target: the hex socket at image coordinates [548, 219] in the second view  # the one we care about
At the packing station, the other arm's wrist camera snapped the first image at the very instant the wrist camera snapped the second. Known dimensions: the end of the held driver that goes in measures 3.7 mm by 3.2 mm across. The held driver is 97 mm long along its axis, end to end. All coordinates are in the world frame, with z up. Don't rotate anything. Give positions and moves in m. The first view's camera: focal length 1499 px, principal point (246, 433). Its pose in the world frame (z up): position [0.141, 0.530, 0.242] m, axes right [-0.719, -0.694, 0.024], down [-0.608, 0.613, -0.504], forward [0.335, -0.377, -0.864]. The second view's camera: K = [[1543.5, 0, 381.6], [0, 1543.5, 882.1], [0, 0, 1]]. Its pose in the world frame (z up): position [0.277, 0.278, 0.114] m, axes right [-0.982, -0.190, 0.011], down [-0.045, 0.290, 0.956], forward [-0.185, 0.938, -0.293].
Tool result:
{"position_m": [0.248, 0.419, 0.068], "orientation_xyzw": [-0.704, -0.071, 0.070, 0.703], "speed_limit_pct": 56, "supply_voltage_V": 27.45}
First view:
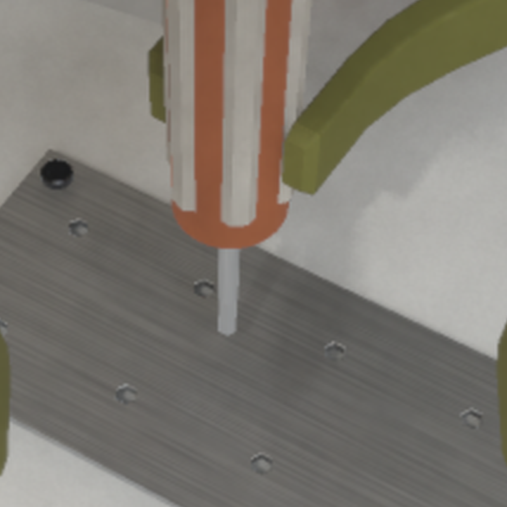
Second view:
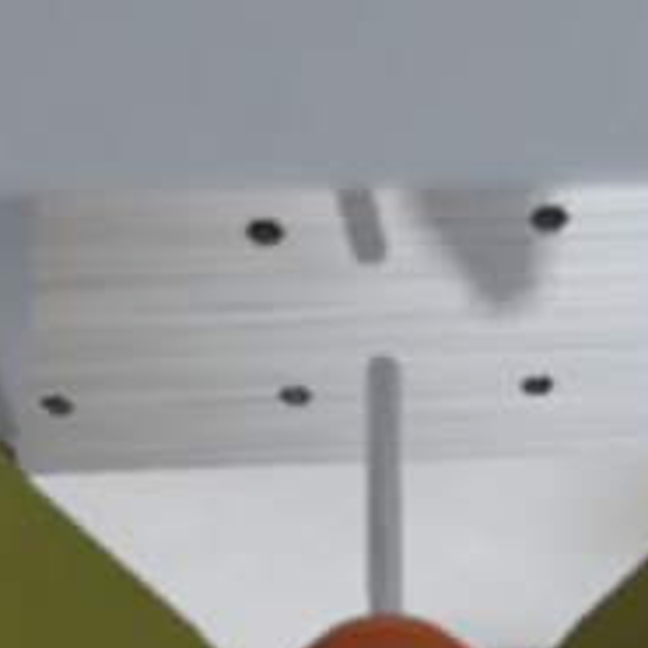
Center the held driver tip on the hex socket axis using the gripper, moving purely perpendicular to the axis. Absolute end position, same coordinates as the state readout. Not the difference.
[0.234, 0.404, 0.068]
